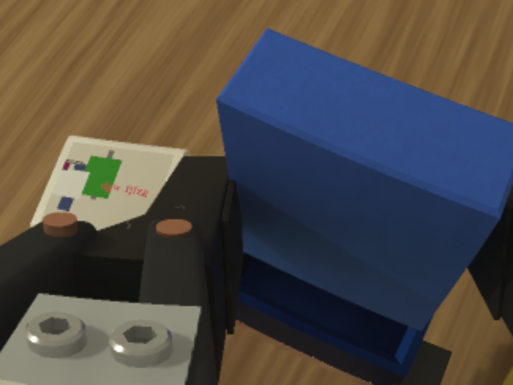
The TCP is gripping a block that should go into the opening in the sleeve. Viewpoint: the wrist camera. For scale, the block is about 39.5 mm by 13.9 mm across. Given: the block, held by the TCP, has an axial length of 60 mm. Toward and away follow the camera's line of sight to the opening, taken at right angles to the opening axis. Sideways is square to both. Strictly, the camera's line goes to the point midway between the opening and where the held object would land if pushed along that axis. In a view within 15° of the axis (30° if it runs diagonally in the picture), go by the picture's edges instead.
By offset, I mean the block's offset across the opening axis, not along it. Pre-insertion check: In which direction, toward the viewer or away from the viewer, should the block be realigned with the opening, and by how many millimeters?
Away from the viewer, 3 mm

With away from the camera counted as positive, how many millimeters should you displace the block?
3 mm

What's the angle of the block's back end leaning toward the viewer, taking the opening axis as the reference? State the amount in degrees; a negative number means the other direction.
0

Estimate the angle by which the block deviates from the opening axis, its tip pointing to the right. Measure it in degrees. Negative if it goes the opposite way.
6

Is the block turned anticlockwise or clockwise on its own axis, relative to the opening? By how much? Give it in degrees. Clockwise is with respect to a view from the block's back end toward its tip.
1° clockwise

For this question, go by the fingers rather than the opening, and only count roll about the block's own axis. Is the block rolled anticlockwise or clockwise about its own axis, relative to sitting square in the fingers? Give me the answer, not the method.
Clockwise

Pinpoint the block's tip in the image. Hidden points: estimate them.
(344, 264)

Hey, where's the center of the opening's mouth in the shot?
(329, 285)

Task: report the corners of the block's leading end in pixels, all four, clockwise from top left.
(276, 203), (442, 274), (418, 327), (246, 250)

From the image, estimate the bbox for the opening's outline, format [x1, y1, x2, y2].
[229, 215, 426, 354]

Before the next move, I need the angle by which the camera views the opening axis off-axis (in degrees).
16

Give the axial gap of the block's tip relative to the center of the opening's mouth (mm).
28
